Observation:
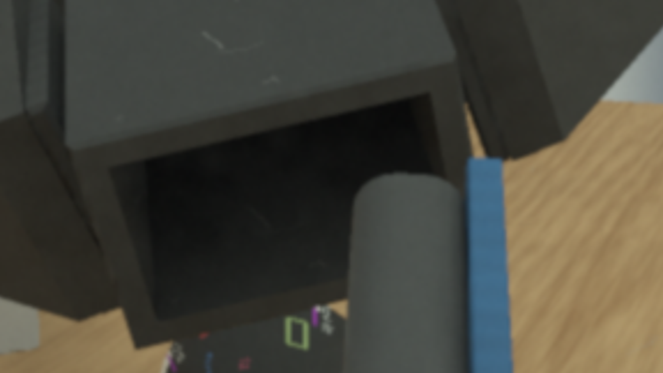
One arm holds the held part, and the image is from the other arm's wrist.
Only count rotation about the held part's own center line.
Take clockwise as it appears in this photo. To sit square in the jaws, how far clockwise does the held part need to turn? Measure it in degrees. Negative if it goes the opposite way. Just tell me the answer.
-9
